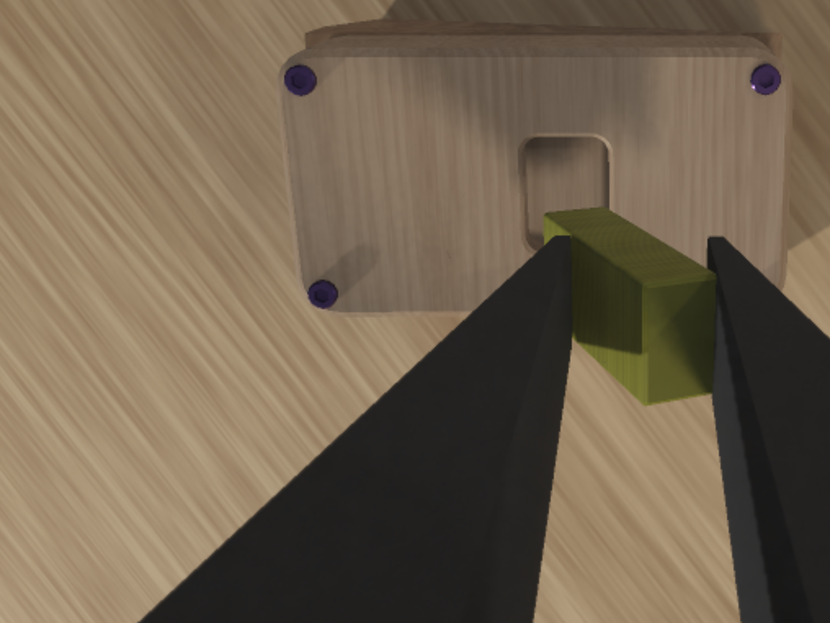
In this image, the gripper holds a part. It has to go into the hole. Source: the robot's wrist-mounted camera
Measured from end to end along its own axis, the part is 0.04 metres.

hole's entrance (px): (566, 196)
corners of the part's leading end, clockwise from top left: (545, 215), (602, 209), (603, 302), (547, 310)
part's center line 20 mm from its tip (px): (623, 296)
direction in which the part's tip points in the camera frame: [-0.43, -0.29, 0.86]
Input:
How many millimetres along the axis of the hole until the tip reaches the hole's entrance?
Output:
Unclear when looking along the axis: probably 13 to 35 mm. A side view would help.
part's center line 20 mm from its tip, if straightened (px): (567, 300)
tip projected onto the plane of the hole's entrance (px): (584, 210)
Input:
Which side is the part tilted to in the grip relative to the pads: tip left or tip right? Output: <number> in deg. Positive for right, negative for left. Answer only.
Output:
-24
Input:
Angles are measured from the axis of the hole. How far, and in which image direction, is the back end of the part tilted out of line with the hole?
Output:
24° to the right
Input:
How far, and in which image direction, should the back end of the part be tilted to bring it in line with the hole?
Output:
24° to the left
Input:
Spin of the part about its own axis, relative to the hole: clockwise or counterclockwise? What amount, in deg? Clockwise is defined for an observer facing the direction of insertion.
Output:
1 degree clockwise
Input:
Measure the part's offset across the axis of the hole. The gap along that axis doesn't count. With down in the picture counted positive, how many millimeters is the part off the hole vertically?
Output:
3 mm
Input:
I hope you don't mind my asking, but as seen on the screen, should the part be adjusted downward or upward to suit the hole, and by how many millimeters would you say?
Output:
Upward, 3 mm
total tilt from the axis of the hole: 24 degrees
